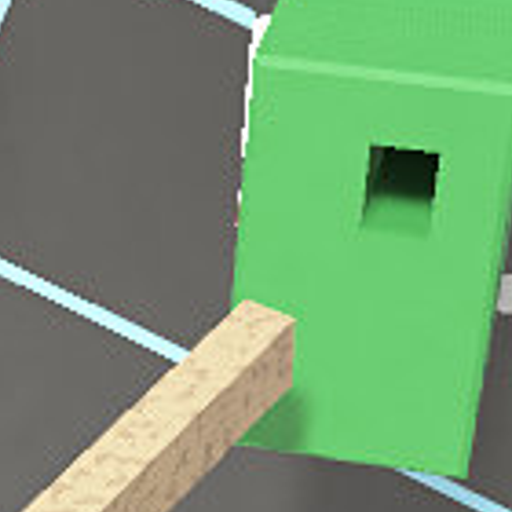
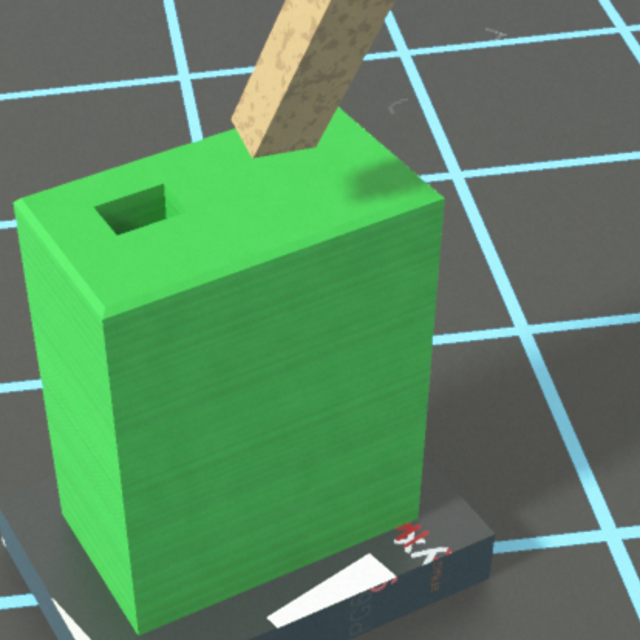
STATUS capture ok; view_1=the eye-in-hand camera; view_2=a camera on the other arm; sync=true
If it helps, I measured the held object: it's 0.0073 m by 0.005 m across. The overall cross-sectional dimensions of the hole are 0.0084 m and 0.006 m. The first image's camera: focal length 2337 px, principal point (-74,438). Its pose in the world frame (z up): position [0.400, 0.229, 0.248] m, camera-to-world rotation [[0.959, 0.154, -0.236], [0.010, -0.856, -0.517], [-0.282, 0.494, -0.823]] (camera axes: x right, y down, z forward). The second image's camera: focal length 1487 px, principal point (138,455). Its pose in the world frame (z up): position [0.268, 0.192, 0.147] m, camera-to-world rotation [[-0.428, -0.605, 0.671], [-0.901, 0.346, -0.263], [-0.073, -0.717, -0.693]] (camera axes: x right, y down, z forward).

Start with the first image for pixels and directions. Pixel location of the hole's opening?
(399,192)
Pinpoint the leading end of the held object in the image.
(269,342)
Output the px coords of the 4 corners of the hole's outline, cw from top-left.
(370,144), (440,152), (428,240), (359,230)
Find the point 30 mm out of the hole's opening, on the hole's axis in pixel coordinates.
(354,351)
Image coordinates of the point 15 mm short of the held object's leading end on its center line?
(173,436)
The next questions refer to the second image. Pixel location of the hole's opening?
(141,209)
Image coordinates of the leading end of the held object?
(273,133)
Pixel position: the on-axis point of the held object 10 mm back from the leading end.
(309,61)
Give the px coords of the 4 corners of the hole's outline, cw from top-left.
(93,206), (164,183), (189,211), (116,235)
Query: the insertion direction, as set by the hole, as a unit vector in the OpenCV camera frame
[0.07, 0.72, 0.69]
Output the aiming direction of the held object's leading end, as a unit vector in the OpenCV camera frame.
[-0.26, 0.49, 0.83]
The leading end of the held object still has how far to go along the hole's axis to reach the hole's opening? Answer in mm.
10 mm
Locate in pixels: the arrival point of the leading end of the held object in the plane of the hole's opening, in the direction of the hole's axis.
(274,219)
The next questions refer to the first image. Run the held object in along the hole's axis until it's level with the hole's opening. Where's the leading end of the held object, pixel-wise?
(287,290)
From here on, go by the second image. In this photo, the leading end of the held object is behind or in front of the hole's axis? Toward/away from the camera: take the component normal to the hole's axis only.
In front
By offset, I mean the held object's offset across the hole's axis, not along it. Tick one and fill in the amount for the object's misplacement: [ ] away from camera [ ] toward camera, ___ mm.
Toward camera, 3 mm
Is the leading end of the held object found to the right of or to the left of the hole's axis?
Right
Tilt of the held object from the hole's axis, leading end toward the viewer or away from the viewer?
Away
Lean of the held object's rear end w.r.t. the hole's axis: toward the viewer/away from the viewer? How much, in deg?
Toward, 16 degrees
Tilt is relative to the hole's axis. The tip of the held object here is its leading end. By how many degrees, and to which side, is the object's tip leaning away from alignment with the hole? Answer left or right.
19 degrees, left
